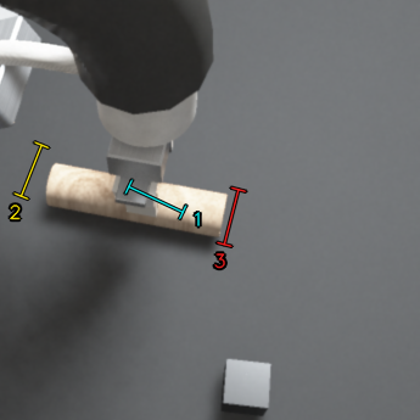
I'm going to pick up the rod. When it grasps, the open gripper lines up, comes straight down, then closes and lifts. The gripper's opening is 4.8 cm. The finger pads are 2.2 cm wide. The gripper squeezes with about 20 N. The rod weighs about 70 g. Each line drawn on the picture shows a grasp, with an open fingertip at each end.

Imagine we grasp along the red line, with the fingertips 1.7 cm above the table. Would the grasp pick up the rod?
Yes
